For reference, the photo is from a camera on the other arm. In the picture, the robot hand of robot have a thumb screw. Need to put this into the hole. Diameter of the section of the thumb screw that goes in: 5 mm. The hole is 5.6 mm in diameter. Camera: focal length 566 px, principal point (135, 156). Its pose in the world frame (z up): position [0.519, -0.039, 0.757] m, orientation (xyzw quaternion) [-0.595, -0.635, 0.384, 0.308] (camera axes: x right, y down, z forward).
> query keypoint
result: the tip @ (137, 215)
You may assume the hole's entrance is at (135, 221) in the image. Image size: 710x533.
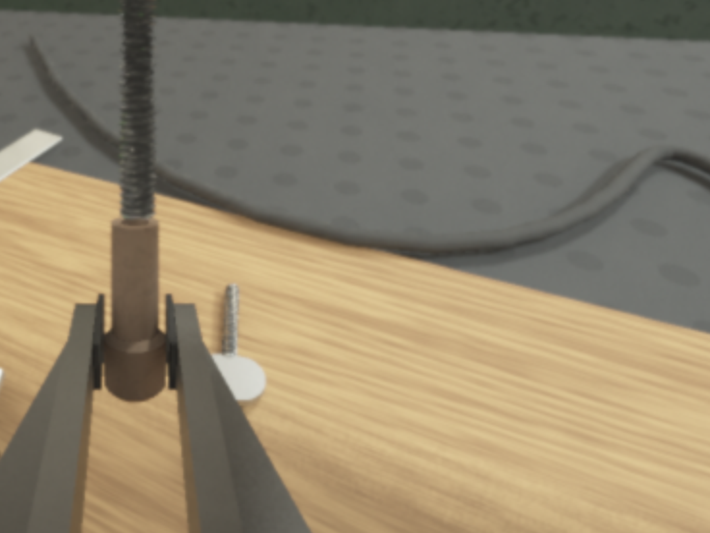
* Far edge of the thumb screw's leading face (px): (137, 210)
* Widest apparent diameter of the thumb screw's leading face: 37 px
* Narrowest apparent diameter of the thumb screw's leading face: 10 px
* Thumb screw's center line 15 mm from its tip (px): (137, 101)
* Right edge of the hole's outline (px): (149, 221)
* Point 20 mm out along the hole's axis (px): (135, 119)
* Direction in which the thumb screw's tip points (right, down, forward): [0.00, 0.98, 0.18]
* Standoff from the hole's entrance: 10.4 mm
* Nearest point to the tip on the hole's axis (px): (135, 169)
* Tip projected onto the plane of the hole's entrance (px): (137, 291)
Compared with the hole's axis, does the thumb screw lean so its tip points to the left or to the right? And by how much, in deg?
0°
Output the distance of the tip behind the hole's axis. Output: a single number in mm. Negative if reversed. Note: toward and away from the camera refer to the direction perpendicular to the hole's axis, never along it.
-34.8
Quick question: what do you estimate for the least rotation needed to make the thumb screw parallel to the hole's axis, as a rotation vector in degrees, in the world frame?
[0, -2, 0]
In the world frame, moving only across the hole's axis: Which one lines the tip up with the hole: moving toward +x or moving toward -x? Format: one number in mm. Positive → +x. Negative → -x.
-31.9
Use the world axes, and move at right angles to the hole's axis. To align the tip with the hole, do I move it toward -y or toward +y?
-y
